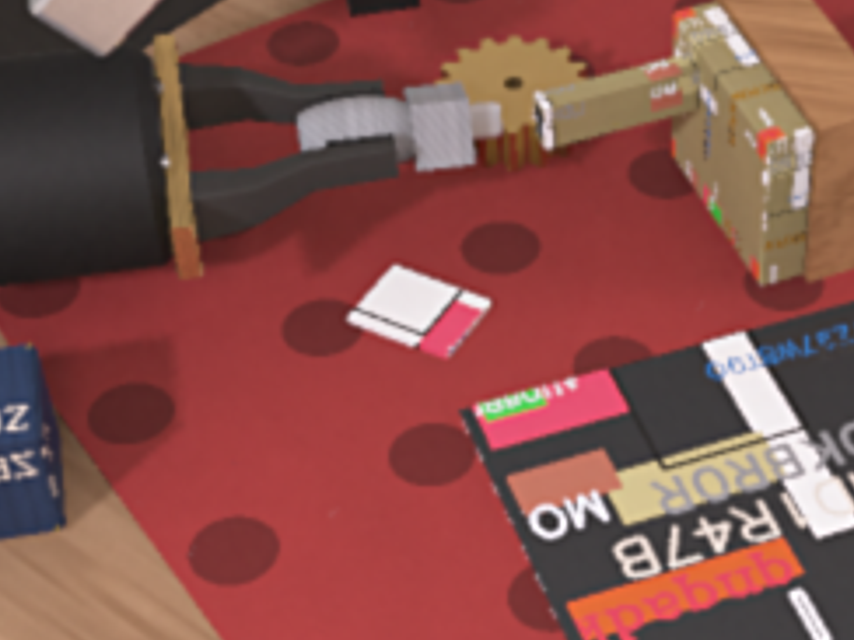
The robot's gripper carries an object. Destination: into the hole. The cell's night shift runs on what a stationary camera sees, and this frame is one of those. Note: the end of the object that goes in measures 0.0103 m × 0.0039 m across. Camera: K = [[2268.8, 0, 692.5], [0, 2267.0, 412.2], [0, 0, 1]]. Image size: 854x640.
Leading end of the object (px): [500, 119]
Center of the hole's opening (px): [539, 121]
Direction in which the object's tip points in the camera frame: [0.98, -0.14, 0.17]
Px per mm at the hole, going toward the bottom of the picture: 3.6
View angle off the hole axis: 75°
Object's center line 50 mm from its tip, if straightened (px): [330, 163]
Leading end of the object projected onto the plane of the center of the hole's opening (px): [527, 112]
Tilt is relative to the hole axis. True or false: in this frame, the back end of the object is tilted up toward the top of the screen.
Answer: True
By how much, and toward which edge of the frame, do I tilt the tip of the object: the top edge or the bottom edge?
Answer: 8° toward the top edge
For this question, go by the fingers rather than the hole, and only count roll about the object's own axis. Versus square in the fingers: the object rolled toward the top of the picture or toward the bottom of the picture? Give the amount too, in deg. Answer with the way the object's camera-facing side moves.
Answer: Hard to tell from this view: probably between 56° up and 12° up. A closer look or another angle would help.
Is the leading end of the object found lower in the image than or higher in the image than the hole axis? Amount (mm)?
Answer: Higher, 3 mm
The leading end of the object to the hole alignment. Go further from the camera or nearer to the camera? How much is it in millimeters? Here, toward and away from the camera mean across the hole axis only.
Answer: Unclear from this view: probably between 17 mm nearer and 1 mm nearer. A closer look or another angle would help.
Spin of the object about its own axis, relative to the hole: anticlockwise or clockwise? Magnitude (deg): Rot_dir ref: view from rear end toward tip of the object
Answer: Hard to tell from this view: probably between 4° clockwise and 40° anticlockwise. I'd look again from closer, or from another side.
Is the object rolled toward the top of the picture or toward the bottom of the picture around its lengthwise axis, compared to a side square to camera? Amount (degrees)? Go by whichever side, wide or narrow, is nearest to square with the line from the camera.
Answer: Unclear from this view: somewhere between 8° up and 36° down. I'd look again from closer, or from another side.
